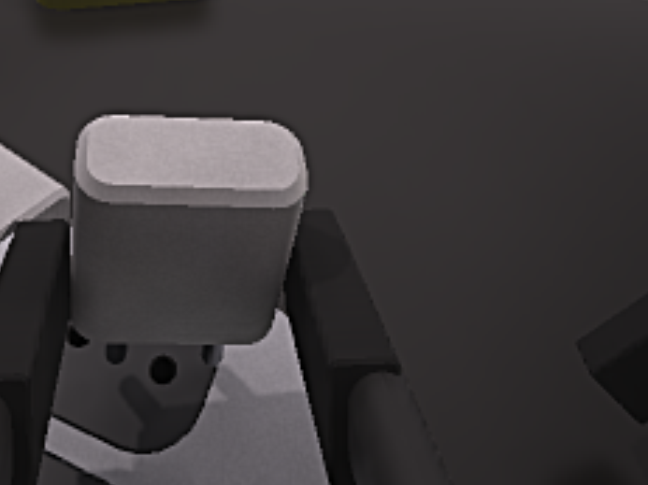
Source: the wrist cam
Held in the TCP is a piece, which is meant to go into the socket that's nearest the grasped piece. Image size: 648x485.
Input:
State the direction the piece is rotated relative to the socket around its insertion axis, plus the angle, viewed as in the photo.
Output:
counterclockwise, 25°
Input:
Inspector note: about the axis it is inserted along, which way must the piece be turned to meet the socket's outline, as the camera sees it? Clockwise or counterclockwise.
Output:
clockwise
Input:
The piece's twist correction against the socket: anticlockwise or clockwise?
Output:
The twist correction is clockwise.
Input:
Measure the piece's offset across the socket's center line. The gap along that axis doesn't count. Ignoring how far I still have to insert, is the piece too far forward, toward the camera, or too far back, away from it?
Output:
It's too far forward.
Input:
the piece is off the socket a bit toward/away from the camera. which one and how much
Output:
toward, 4 mm
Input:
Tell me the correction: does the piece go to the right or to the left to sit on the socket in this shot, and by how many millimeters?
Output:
To the left, 9 millimeters
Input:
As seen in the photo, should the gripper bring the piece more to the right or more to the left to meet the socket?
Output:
It should bring it more to the left.
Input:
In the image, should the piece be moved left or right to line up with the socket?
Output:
Left
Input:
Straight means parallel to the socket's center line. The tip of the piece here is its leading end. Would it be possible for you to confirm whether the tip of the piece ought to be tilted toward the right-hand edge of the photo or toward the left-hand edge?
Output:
It ought to be tilted toward the right-hand edge.
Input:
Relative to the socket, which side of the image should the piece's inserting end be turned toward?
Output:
Right
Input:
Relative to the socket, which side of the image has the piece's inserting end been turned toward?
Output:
Left
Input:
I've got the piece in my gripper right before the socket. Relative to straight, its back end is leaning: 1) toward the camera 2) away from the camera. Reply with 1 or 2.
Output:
1
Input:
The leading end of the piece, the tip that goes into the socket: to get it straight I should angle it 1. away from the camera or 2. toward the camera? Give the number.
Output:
2
